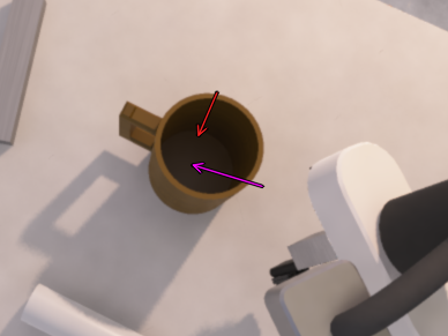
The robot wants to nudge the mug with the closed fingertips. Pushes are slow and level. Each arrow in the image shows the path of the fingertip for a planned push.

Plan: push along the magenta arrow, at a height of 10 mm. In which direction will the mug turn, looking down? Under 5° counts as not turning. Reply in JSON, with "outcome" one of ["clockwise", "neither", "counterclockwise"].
{"outcome": "neither"}
